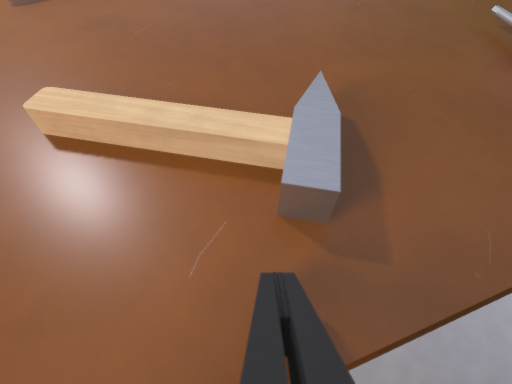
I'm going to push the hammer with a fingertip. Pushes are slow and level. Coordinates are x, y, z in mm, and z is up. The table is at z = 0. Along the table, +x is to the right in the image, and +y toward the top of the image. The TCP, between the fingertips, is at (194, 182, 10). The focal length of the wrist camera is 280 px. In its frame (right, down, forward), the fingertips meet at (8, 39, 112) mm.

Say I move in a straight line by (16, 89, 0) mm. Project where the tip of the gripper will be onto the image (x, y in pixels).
(296, 139)

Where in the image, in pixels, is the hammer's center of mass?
(295, 144)

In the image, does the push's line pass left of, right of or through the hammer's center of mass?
Through it

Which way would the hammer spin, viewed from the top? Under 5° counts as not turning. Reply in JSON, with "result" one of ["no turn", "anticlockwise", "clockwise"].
{"result": "no turn"}
